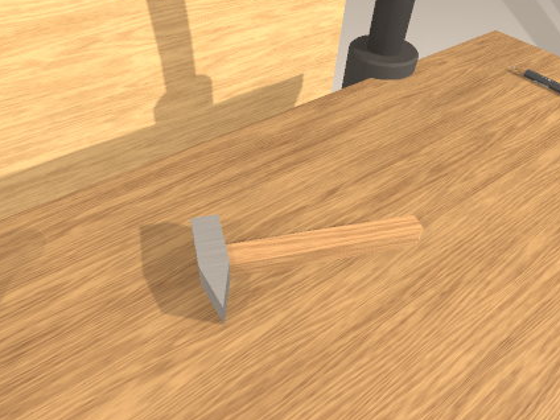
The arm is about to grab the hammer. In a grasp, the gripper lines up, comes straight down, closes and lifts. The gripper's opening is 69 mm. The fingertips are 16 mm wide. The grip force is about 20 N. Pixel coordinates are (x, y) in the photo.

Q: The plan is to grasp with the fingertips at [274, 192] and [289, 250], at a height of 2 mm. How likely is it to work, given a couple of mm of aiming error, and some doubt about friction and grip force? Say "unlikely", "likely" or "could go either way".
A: unlikely
